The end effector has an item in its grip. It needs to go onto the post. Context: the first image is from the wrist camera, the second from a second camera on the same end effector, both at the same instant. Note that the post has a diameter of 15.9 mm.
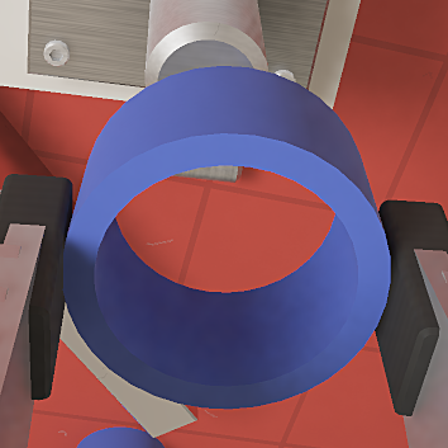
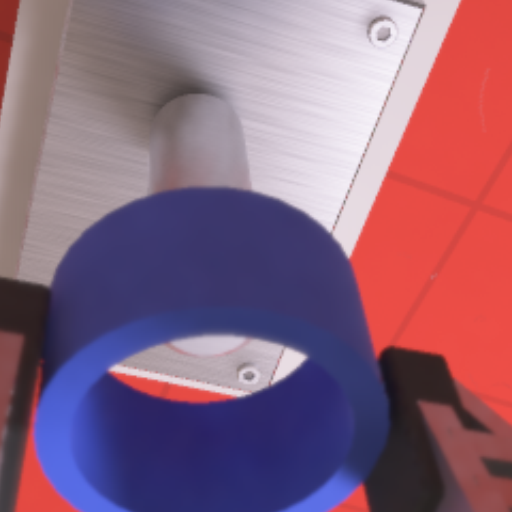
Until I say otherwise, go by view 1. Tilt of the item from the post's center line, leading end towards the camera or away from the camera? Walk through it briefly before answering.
If it were straight, the item would be seen about 35° from end-on
It's seen about 29° from end-on
Its rear end leans 35 - 29 = 6° towards the camera, so its leading end points away from the camera
Final answer: away
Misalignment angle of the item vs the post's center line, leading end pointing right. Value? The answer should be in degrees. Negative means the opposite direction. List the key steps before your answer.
Leading end at x=225, y=199
10 mm back along its center line: x=226, y=242
If it were straight, that would be at x=228, y=250
The difference has a component of 2.2 px left
At about 8.97 px/mm, that's 2.2 / 8.97 = 0.2 mm
Its rear end leans asin(0.2 / 10) = 1° that way, so its leading end points right
Final answer: 1
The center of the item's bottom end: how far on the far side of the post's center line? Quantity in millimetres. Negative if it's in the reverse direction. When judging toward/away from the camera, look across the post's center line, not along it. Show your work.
View 1: leading end at x=225, y=199, post at x=207, y=86
View 2: leading end at x=204, y=315, post at x=207, y=314
Let g be the gap along the axis, d the offset away from view 1's camera, and s the offset to the right in view 1
s ≈ 1.5 mm
In view 1 it looks 13.5 mm out along the axis: 0.47 g + 0.88 d - 0.01 s = 13.5
In view 2 it looks 0.1 mm out along the axis: 0.57 g - 0.82 d - 0.11 s = 0.1
Solving: g = 12.8 mm, d = 8.5 mm
Final answer: 8.5
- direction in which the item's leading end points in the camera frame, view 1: [-0.02, -0.51, 0.86]
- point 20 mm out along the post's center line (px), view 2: x=213, y=418
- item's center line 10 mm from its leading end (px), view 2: x=208, y=380
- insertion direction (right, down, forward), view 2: [-0.05, -0.60, 0.80]
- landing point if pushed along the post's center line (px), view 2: x=200, y=255
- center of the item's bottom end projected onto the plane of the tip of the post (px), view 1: x=221, y=143
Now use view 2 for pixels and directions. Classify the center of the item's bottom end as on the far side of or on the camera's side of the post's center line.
camera's side
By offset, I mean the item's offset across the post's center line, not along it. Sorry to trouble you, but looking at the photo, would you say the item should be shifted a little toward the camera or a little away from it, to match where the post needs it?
away
